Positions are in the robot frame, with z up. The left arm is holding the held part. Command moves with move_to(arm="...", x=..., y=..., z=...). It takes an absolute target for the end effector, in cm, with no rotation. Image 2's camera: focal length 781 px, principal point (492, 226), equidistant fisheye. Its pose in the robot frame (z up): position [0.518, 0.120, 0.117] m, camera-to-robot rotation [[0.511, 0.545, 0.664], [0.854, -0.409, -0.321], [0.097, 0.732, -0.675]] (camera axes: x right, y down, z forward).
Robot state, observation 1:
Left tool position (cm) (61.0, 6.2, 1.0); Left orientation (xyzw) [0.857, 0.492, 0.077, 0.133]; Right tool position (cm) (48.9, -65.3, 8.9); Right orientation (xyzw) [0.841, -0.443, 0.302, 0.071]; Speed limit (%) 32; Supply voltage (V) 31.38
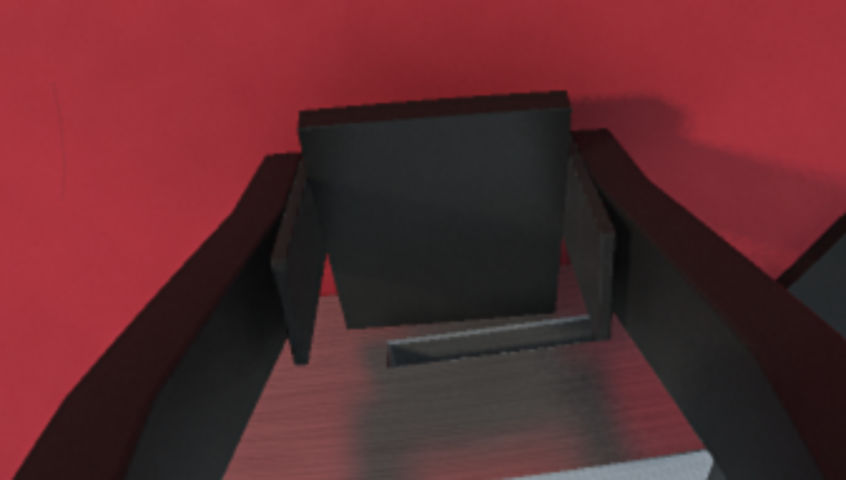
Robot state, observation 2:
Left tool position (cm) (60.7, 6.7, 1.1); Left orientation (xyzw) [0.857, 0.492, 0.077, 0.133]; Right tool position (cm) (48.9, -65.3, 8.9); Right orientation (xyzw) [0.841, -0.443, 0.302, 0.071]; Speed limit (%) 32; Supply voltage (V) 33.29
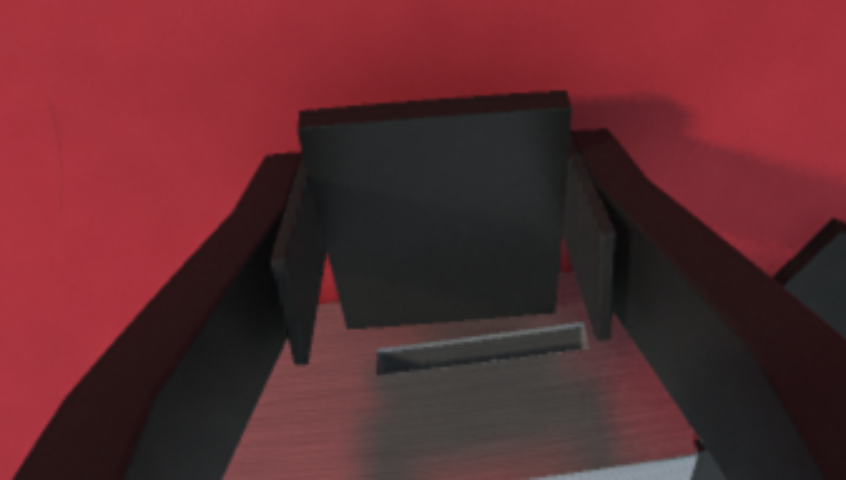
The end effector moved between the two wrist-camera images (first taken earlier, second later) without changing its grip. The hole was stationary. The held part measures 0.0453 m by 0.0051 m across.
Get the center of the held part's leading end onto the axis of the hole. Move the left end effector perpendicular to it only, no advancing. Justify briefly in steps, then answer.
Now at (60.7, 6.7, 1.1)
Move by (0.2, 0.5, 0.5)
x: 60.7 + 0.2 = 60.9
y: 6.7 + 0.5 = 7.2
z: 1.1 + 0.5 = 1.6
=> move_to(arm="left", x=60.9, y=7.2, z=1.6)

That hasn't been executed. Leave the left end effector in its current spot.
move_to(arm="left", x=60.7, y=6.7, z=1.1)

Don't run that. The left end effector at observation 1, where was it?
(61.0, 6.2, 1.0)
